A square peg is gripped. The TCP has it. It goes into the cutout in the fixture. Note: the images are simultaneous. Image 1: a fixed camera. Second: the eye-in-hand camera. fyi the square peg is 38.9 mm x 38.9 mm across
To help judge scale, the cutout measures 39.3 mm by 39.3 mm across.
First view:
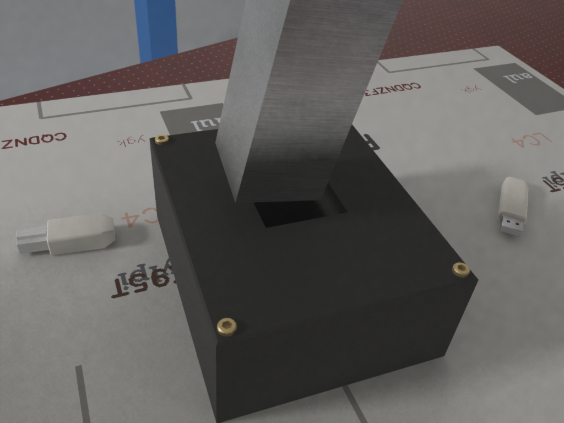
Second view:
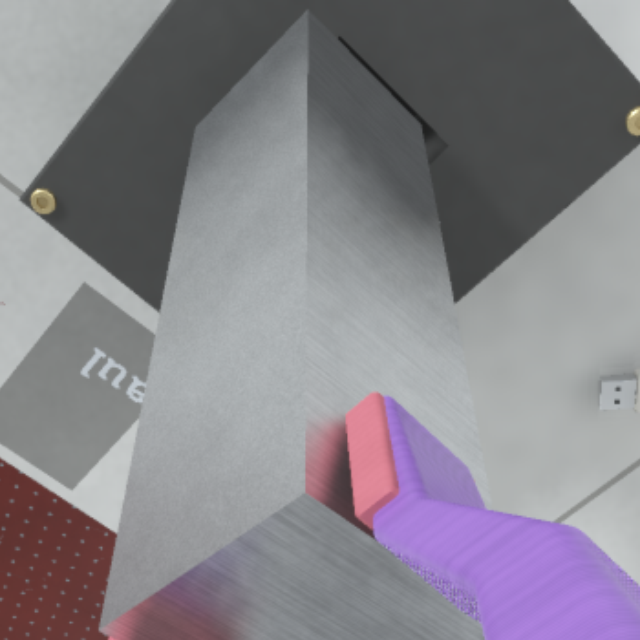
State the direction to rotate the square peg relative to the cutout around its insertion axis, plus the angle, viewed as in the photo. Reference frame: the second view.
counterclockwise, 2°
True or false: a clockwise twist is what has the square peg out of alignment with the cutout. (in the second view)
True
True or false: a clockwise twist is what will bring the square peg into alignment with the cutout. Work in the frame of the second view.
False
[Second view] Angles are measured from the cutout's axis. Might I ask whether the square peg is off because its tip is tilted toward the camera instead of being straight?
Yes
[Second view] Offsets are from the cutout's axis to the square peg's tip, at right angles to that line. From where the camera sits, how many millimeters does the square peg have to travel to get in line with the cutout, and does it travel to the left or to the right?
9 mm, to the right
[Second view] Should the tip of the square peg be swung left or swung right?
It should be swung right.
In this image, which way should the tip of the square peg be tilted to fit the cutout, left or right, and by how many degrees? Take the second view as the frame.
Right, 3 degrees
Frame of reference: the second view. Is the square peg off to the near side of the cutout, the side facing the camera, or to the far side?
near
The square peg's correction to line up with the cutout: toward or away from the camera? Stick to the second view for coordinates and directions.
Away
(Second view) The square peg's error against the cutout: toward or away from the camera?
Toward
